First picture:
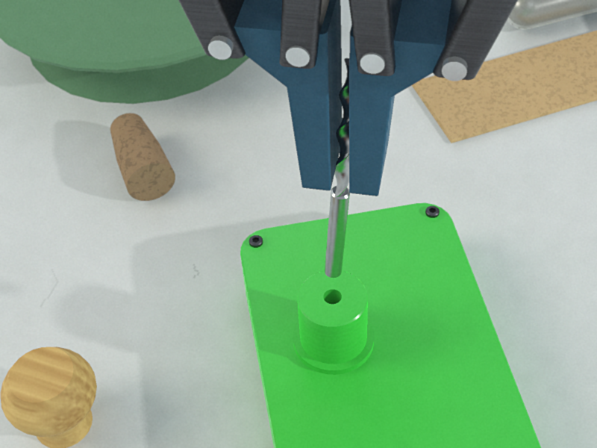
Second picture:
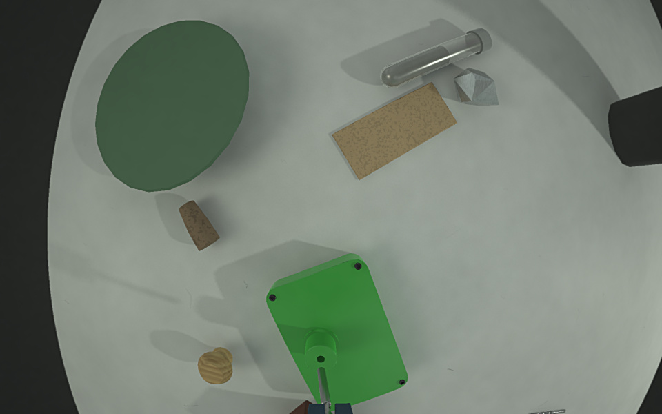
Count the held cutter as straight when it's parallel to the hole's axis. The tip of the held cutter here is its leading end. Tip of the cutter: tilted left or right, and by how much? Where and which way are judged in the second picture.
Left by 4°
